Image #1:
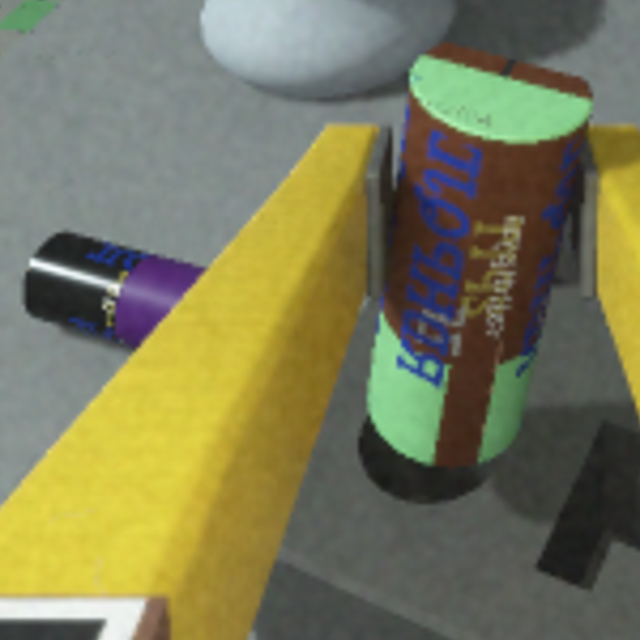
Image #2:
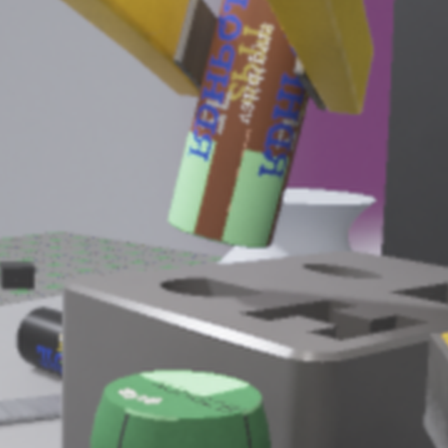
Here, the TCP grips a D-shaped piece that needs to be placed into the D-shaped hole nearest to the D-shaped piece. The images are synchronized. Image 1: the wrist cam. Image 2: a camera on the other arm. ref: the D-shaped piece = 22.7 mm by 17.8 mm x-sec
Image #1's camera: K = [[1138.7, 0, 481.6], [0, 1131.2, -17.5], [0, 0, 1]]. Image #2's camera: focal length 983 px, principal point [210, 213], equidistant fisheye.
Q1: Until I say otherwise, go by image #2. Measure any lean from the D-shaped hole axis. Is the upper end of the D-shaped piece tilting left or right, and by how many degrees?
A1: Right, 11 degrees
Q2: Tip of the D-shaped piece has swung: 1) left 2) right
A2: 1
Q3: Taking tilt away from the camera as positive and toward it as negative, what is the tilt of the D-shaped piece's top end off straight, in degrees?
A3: -2°
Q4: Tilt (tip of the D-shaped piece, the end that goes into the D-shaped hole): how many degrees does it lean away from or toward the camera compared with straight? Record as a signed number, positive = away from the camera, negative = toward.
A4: 2°
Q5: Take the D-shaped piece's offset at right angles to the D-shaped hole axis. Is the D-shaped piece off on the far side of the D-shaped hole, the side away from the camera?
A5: No
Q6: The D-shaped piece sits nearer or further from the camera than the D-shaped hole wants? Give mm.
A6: Nearer, 4.9 mm.
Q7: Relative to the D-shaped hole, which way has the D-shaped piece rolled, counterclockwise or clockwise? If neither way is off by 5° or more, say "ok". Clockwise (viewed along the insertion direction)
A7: counterclockwise
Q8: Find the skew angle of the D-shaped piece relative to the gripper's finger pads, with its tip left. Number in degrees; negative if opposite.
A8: 8
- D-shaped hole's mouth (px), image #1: [432, 437]
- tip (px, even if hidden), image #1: [445, 403]
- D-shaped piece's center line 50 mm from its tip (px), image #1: [495, 125]
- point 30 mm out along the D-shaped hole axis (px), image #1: [415, 297]
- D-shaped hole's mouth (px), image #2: [211, 287]
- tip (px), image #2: [219, 233]
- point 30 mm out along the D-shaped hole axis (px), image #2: [217, 150]
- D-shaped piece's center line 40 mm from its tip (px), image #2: [265, 50]
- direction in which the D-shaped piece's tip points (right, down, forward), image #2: [-0.24, 0.96, 0.15]
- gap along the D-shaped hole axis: 12.6 mm
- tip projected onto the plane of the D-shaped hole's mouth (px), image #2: [217, 291]
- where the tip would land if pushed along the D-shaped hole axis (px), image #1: [451, 459]
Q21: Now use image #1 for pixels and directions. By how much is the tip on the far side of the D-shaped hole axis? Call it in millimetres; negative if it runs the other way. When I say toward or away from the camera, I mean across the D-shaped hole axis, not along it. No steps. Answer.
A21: -4.4
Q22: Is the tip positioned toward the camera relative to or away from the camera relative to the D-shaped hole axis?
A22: toward
